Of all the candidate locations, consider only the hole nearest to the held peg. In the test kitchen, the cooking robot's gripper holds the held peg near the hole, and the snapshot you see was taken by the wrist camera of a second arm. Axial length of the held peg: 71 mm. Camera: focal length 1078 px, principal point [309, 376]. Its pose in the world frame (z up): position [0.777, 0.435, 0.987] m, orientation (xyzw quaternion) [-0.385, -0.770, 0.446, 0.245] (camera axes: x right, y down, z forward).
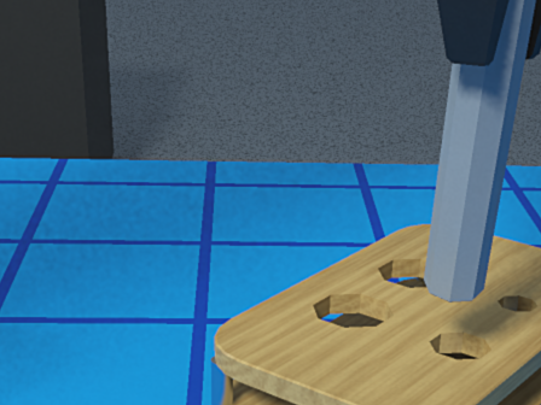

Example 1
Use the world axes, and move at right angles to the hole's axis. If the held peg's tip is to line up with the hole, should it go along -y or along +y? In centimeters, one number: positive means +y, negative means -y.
-0.03
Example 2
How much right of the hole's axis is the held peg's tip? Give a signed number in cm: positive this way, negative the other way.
-0.30
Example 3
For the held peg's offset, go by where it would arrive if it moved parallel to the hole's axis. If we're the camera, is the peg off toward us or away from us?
toward us
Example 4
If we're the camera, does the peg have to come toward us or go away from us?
away from us
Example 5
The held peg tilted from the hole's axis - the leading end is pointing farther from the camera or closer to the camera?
farther
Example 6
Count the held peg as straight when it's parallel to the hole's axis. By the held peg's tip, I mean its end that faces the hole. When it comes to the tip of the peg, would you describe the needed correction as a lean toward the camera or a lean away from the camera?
Toward
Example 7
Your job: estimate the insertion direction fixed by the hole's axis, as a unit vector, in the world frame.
[0.00, 0.00, -1.00]
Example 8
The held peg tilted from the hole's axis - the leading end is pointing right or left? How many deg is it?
2.3 degrees left
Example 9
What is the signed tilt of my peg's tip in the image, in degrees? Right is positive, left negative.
-2.3°
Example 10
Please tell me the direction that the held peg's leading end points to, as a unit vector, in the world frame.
[-0.17, -0.13, -0.98]
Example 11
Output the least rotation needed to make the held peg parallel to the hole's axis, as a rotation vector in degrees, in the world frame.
[7, -10, 0]
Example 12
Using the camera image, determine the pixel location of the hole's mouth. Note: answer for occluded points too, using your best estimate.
[460, 345]
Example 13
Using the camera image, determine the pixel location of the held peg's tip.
[453, 287]
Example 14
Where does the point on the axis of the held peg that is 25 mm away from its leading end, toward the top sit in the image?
[469, 186]
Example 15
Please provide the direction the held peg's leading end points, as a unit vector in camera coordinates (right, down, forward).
[-0.04, 0.76, 0.65]
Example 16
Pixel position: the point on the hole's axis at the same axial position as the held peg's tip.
[468, 276]
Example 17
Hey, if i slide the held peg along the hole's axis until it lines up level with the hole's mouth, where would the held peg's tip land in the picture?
[445, 357]
